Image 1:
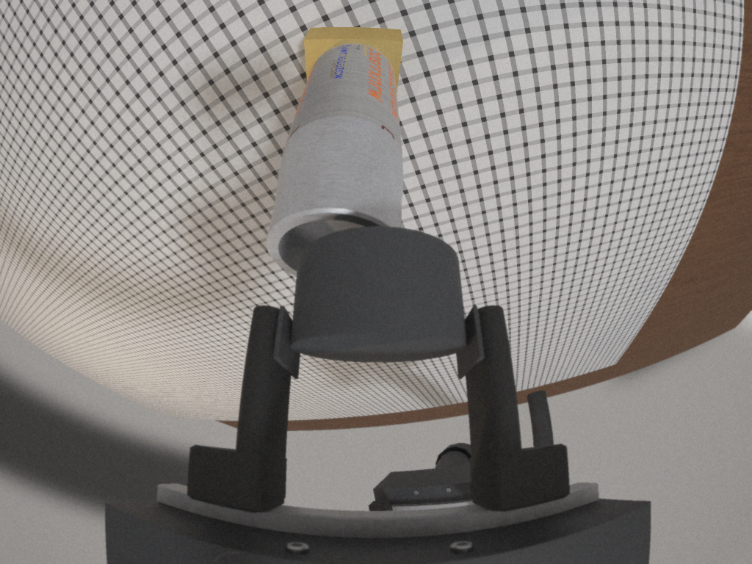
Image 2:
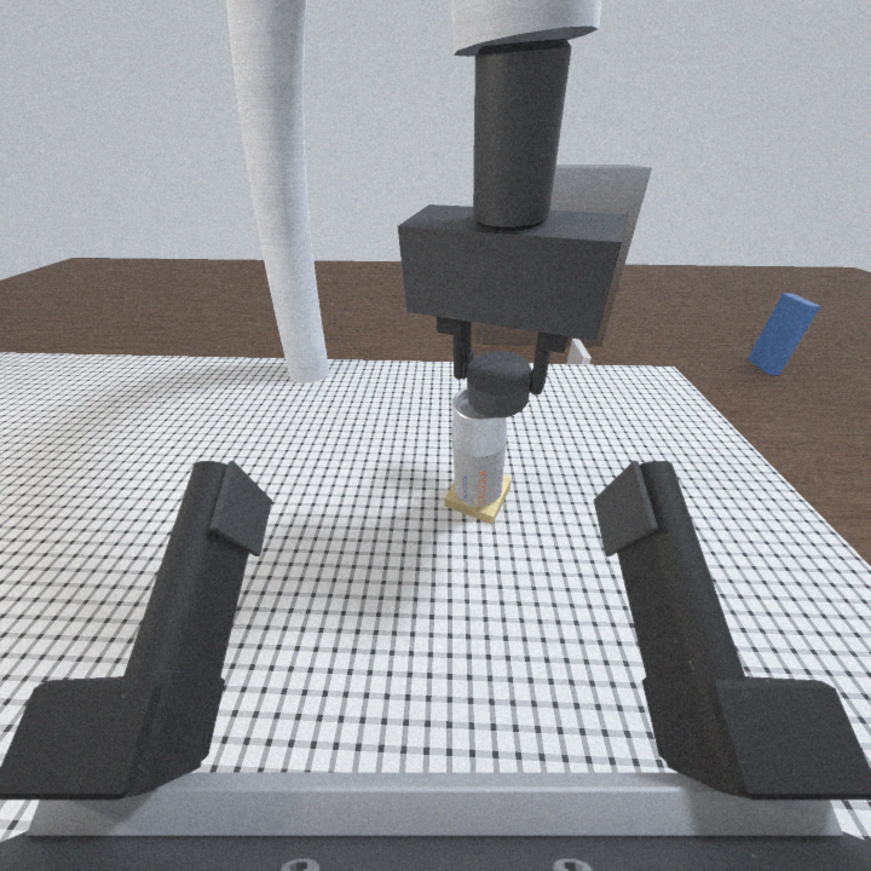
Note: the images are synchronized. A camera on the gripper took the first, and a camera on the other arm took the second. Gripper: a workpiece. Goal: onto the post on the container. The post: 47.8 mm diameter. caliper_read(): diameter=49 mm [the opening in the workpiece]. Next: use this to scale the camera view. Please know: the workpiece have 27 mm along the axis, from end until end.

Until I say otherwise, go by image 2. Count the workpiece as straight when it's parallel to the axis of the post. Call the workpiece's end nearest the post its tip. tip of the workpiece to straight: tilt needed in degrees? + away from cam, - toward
-5°

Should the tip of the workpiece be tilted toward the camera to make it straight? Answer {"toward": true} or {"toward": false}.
{"toward": true}
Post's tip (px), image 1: (334, 255)
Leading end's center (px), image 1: (378, 267)
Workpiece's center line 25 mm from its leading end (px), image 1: (378, 344)
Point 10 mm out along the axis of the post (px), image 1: (332, 280)
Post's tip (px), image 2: (479, 400)
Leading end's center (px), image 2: (498, 395)
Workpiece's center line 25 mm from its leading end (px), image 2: (498, 373)
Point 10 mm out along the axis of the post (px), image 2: (479, 391)
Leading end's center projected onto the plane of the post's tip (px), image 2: (497, 401)
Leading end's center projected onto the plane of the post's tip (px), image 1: (378, 249)

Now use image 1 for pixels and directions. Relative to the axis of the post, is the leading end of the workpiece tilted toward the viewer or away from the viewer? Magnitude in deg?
Toward, 6 degrees

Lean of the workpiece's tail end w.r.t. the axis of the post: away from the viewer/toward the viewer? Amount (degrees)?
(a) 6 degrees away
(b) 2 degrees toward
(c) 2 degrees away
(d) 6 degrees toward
a
